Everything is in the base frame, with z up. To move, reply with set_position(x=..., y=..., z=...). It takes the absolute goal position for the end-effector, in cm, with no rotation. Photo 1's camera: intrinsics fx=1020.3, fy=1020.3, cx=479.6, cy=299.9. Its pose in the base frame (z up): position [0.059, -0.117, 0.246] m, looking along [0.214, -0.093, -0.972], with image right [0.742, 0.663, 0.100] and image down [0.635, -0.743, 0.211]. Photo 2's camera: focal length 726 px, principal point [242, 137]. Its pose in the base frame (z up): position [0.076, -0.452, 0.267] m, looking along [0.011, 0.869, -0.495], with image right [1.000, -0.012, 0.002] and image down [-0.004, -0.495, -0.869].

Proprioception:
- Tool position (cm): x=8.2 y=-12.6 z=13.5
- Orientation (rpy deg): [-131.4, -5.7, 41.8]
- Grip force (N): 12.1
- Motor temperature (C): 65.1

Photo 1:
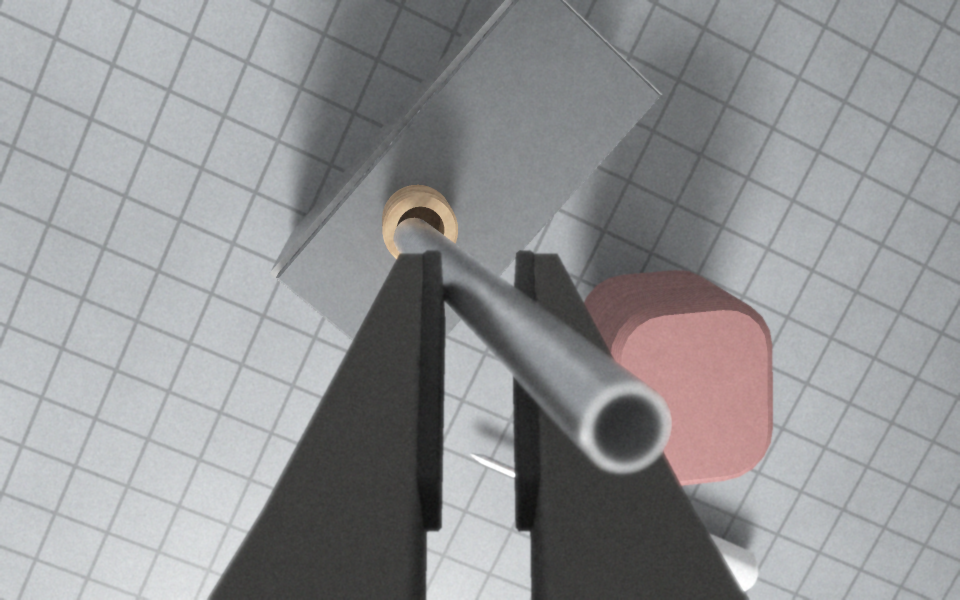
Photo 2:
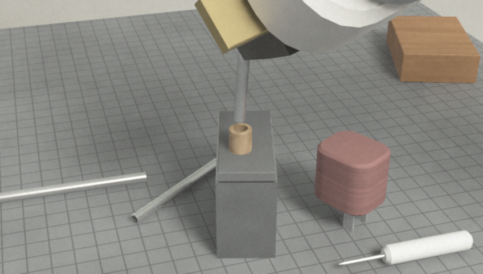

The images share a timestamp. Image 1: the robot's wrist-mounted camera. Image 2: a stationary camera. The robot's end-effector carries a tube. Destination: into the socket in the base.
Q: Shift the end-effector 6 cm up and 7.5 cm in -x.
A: set_position(x=0.7, y=-12.6, z=19.5)
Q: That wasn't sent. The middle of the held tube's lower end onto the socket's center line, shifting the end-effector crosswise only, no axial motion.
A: set_position(x=8.3, y=-12.5, z=13.5)
